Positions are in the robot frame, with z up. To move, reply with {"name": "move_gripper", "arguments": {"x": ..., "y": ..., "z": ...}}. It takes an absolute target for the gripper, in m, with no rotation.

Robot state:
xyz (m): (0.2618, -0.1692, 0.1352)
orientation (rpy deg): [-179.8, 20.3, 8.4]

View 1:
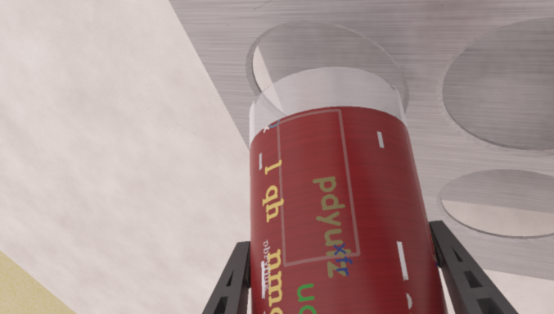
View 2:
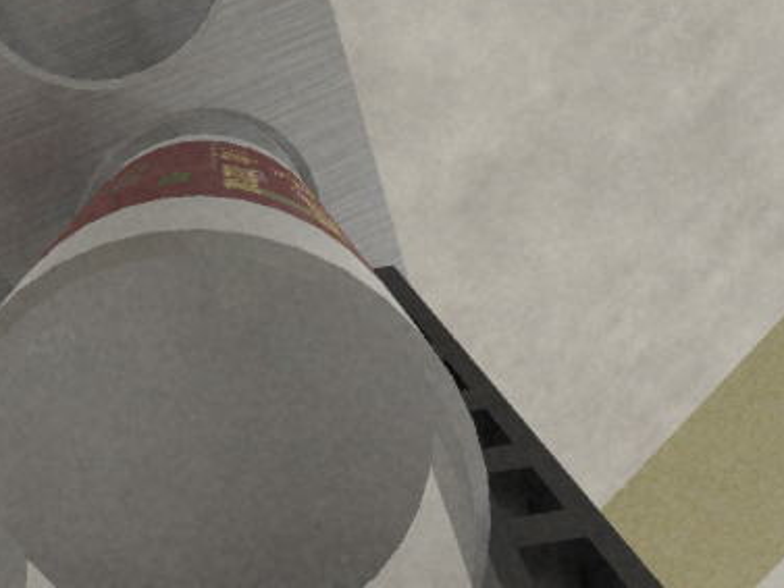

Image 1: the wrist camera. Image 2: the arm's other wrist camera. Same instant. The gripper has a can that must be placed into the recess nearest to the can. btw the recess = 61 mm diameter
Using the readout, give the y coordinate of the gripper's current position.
-0.1692

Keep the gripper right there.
{"name": "move_gripper", "arguments": {"x": 0.2618, "y": -0.1692, "z": 0.1352}}

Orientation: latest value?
[-179.8, 20.3, 8.4]
